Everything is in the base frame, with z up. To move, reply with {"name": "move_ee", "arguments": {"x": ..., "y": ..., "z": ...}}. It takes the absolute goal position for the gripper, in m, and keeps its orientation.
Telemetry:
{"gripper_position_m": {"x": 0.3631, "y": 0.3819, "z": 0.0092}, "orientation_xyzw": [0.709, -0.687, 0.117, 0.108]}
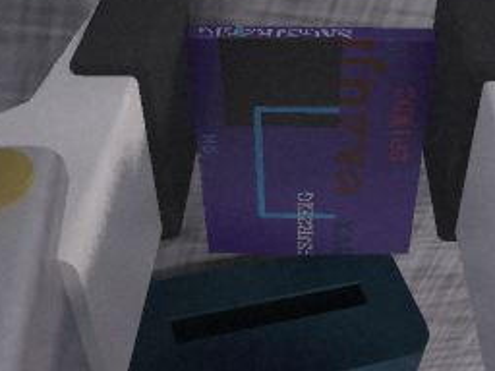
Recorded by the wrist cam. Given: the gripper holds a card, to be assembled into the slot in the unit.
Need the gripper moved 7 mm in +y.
{"name": "move_ee", "arguments": {"x": 0.3631, "y": 0.3889, "z": 0.0092}}
